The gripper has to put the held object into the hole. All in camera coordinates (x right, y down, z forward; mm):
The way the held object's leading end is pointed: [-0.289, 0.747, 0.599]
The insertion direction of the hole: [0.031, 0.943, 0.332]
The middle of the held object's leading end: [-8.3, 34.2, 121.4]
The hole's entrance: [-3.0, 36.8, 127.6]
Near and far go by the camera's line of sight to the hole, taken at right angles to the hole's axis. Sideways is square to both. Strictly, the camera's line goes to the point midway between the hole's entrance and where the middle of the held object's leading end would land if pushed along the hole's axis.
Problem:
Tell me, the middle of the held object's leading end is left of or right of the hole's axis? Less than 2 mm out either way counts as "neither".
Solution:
left
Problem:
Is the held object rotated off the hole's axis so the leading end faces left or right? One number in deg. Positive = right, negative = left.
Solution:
-17
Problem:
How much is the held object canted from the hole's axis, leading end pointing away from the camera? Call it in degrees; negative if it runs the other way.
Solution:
21
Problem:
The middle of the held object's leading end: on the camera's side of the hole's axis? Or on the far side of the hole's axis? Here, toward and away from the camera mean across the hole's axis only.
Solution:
camera's side
